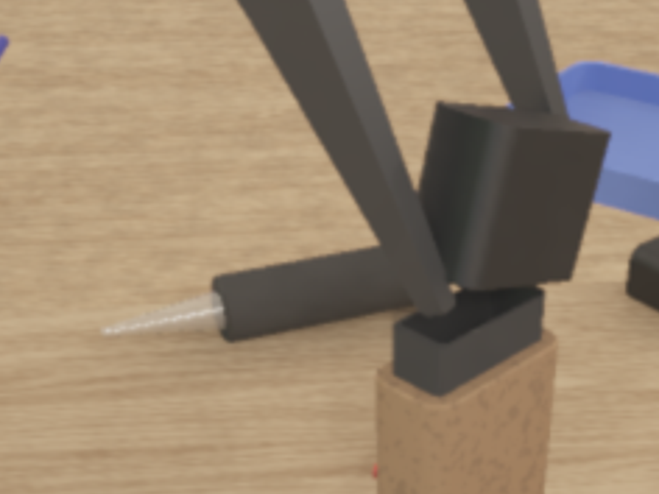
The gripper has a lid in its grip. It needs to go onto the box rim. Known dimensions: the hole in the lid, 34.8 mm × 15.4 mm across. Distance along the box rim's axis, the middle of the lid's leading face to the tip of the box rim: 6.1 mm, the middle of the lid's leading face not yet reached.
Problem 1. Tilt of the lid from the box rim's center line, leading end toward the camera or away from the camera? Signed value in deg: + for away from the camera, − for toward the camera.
-14.5

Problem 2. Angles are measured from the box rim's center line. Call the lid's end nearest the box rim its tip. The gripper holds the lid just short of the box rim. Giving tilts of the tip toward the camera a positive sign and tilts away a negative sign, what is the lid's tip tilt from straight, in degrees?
+14.5°

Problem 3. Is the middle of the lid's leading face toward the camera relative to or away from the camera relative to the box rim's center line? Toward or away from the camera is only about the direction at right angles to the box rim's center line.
away

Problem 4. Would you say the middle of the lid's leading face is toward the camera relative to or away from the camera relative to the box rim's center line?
away

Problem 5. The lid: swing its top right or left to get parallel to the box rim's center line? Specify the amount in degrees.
left, 10.8 deg

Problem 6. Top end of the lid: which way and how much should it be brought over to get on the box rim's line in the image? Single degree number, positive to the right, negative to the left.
-10.8°

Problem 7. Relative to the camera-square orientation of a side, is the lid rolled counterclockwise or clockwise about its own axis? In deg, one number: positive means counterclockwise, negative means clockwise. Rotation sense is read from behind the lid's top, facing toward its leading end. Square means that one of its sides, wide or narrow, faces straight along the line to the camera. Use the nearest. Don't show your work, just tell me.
-33.7

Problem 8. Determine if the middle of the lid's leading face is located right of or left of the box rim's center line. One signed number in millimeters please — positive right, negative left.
3.4

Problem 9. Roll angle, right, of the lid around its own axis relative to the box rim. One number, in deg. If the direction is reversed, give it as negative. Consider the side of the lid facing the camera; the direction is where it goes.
2.0

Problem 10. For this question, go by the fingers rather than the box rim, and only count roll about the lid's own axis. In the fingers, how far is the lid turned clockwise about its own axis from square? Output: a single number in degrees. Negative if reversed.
6.8
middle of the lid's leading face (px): (489, 271)
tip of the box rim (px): (470, 308)
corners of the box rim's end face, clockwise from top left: (387, 325), (498, 268), (550, 291), (440, 351)
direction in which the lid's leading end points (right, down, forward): [-0.21, 0.88, 0.42]
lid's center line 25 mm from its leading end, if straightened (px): (496, 149)
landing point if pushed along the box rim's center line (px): (488, 298)
